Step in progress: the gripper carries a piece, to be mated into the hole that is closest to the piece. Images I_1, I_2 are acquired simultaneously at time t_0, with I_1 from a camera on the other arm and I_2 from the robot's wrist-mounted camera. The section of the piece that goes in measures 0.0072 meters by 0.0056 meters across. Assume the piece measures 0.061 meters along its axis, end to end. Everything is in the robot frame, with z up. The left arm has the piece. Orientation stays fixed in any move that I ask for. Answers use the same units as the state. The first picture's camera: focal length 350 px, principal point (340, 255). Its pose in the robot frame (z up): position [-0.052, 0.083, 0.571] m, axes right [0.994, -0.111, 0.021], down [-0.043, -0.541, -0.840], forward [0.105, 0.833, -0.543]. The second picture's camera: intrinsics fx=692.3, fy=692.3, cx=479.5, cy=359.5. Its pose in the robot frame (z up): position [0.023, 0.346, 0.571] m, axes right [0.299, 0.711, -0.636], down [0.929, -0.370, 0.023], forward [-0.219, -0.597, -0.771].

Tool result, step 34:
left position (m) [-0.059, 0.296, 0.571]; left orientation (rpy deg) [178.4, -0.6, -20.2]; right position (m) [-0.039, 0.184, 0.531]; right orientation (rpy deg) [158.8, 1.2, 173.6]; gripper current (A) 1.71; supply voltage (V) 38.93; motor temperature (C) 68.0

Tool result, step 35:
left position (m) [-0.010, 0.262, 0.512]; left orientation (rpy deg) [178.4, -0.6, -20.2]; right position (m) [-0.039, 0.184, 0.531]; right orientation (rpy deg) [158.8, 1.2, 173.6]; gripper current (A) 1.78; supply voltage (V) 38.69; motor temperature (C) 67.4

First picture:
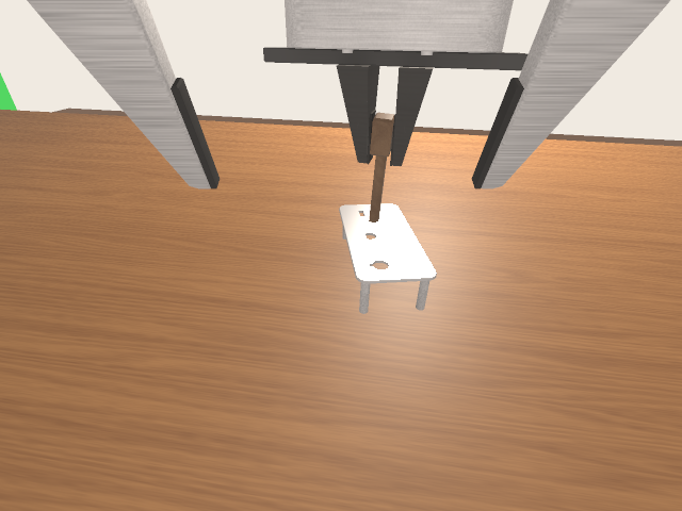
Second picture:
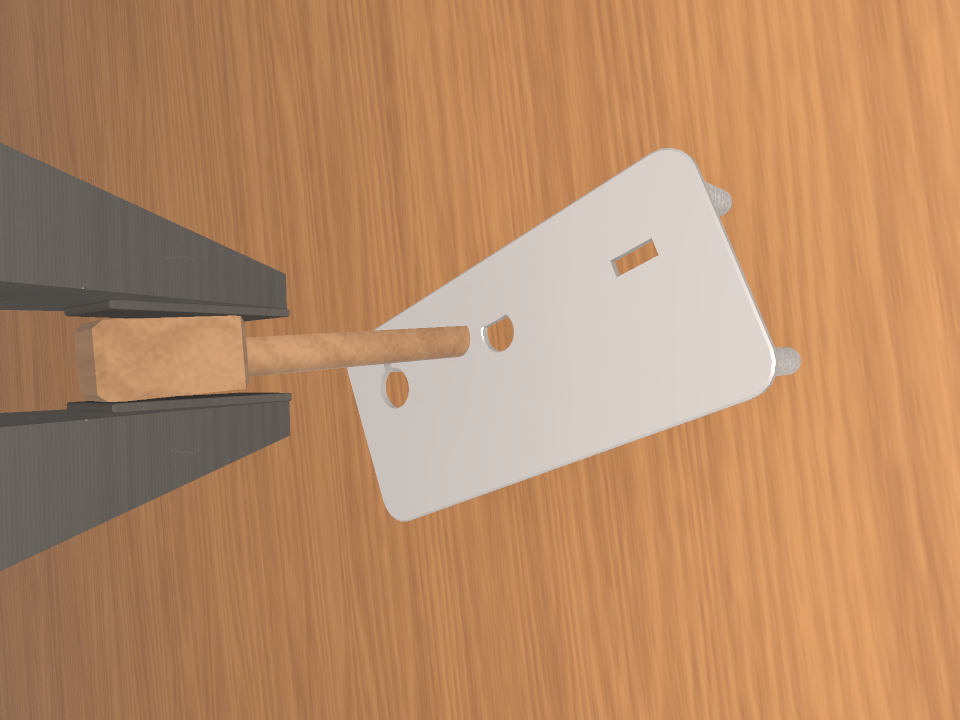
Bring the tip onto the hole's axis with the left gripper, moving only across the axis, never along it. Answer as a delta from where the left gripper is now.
[-0.001, 0.000, 0.000]
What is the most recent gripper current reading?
1.78 A
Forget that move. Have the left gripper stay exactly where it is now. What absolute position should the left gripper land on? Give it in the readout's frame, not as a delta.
[-0.010, 0.262, 0.512]
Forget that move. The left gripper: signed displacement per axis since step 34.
[0.049, -0.034, -0.059]
